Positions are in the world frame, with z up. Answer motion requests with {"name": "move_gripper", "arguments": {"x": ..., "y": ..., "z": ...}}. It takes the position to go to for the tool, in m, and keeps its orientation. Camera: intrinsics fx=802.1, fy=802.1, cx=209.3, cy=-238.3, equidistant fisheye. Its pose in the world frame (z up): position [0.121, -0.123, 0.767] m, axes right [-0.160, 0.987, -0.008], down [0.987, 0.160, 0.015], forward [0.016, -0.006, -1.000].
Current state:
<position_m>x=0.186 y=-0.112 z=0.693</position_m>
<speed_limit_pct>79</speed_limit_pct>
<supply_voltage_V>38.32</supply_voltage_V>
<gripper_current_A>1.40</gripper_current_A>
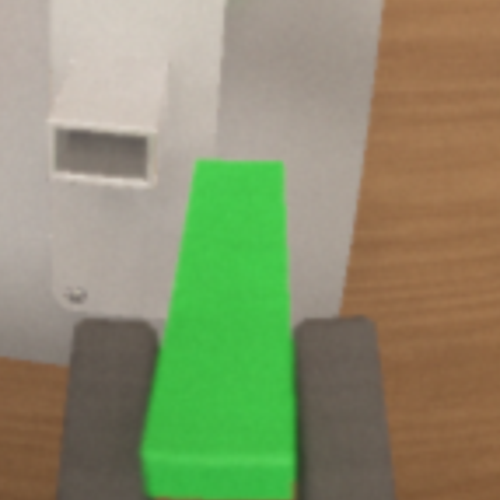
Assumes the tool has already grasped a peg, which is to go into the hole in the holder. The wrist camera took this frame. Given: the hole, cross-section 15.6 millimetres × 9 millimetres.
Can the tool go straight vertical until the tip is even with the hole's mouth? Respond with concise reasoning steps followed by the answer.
Now at x=0.186 y=-0.112 z=0.693
Move by x=0.000 y=0.000 z=-0.007
x: 0.186 + 0.000 = 0.186
y: -0.112 + 0.000 = -0.112
z: 0.693 - 0.007 = 0.686
Final answer: {"name": "move_gripper", "arguments": {"x": 0.186, "y": -0.112, "z": 0.686}}
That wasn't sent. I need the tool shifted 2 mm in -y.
{"name": "move_gripper", "arguments": {"x": 0.186, "y": -0.114, "z": 0.693}}
